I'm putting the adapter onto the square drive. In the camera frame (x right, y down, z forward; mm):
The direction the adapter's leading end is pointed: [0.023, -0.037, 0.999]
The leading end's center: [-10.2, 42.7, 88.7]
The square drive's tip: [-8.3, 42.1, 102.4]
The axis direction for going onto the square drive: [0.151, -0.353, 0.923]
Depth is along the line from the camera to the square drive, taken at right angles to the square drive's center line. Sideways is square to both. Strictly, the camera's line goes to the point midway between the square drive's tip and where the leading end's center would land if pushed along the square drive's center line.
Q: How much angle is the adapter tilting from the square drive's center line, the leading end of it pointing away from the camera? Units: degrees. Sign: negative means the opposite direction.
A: 20
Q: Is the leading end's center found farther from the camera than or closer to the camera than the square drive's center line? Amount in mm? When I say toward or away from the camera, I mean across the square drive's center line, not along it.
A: 4.2 mm closer
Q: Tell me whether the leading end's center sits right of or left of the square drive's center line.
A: Left
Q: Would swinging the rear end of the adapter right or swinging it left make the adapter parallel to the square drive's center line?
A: Left
